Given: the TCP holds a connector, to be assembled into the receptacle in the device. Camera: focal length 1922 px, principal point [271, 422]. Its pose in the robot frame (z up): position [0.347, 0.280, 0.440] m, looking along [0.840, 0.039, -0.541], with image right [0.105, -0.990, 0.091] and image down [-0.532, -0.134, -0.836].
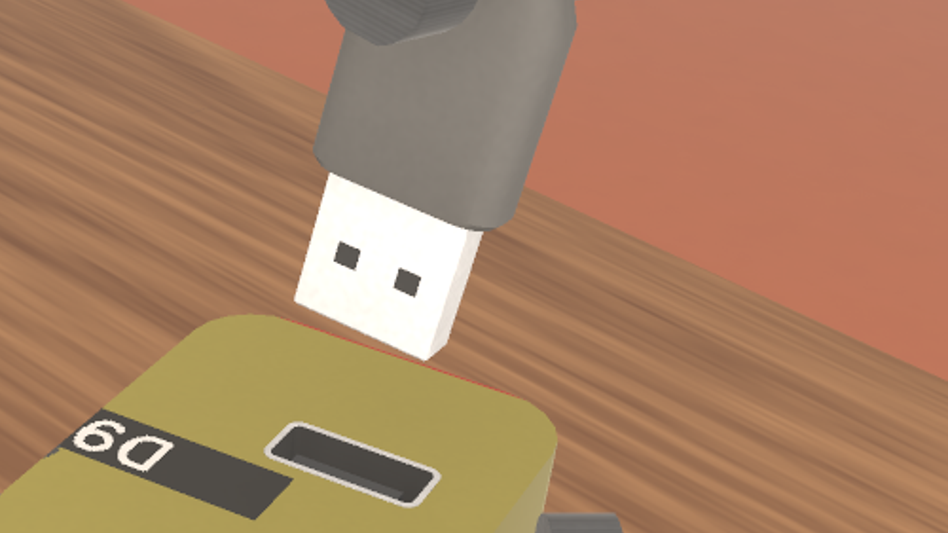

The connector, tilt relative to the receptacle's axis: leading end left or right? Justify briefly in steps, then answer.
Leading end at [369, 324]
20 mm back along its center line: [440, 91]
If it were straight, that would be at [401, 90]
The difference has a component of 38.5 px right
At about 13.47 px/mm, that's 38.5 / 13.47 = 2.9 mm
Its tail end leans asin(2.9 / 20) = 8° that way, so its leading end points left
Final answer: Left
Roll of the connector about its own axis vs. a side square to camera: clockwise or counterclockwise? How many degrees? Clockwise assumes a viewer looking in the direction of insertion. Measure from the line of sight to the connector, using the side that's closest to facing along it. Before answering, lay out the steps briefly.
Across its leading end, its midline runs from [304, 294] to [436, 354]
Square to the camera, that would run from [297, 302] to [441, 345]
So it's rolled about 17° clockwise
Final answer: 17 degrees clockwise
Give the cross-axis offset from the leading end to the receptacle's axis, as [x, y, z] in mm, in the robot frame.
[-3.7, -0.1, 0.0]
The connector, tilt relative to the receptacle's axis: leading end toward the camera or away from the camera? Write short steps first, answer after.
If it were straight, the connector would be seen about 61° from end-on
It's seen about 65° from end-on
Its tail end leans 65 - 61 = 4° away from the camera, so its leading end points toward the camera
Final answer: Toward
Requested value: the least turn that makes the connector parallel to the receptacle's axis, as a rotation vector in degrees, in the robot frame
[-8, -4, 0]
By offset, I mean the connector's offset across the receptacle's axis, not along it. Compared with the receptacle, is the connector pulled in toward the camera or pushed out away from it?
Pushed out
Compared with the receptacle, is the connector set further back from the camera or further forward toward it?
Further back
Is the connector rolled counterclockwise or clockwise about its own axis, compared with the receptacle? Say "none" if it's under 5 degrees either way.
none
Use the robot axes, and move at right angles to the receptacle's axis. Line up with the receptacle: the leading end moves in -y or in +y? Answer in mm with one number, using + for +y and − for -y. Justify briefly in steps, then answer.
Move right ≈ 0.2 mm, along [-0.01, -1.00, 0.00]
Move away from the camera ≈ -3.7 mm, along [1.00, -0.01, 0.00]
y: 0.2 × -1.0 + -3.7 × -0.01 = -0.2 mm
Final answer: -0.2
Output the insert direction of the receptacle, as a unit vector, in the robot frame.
[0.00, 0.00, -1.00]
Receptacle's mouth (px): [352, 463]
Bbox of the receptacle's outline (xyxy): [267, 424, 436, 505]
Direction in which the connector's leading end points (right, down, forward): [-0.24, 0.84, 0.48]
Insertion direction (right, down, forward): [-0.09, 0.84, 0.54]
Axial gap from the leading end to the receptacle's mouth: 11.0 mm
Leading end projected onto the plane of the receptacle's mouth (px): [353, 438]
